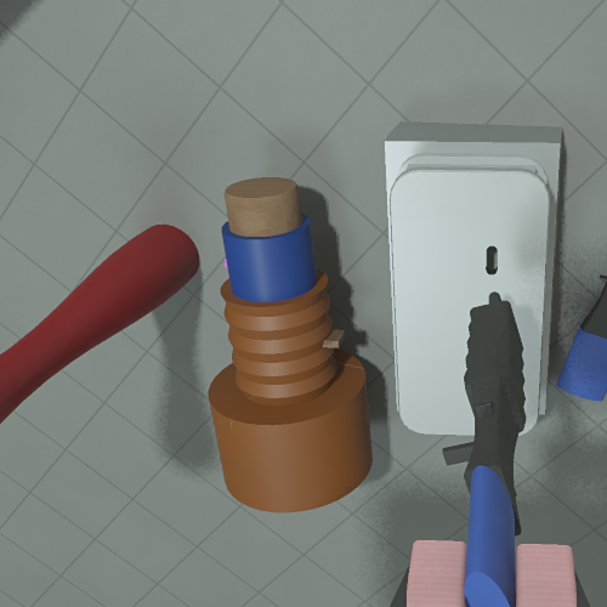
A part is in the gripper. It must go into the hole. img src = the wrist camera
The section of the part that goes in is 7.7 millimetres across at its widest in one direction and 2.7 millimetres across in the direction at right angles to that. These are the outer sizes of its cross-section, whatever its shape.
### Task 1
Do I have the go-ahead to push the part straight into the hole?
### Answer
Not yet. Twist the part 16° clockwise, as seen from its tail end. Shift the part 0.17 cm to the left and 0.44 cm toward the viewer. Then guide it straight in.
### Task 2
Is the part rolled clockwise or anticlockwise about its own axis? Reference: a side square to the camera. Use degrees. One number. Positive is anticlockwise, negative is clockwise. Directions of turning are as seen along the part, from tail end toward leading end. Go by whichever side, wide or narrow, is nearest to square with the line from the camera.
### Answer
16
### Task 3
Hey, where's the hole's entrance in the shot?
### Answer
(491, 260)
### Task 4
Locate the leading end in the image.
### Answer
(497, 305)
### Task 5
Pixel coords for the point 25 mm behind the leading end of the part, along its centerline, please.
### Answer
(496, 358)
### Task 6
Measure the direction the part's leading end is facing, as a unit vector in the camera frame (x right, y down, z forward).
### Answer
[0.05, -0.45, 0.89]
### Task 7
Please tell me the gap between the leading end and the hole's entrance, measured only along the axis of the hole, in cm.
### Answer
1.66
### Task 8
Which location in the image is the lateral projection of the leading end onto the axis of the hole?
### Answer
(490, 288)
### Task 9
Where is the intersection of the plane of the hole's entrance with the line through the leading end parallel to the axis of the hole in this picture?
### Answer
(498, 276)
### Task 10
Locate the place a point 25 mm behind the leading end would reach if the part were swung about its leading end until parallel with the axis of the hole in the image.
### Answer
(496, 358)
